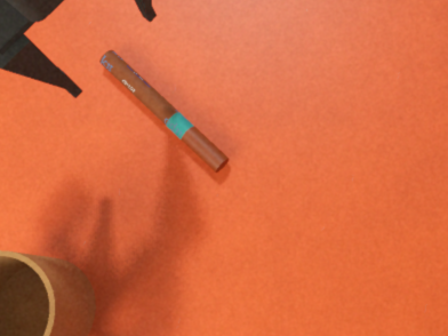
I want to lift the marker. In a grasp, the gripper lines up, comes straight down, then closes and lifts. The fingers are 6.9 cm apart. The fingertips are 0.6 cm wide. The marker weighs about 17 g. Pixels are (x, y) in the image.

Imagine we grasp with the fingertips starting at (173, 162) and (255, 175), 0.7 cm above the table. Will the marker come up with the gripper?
No.
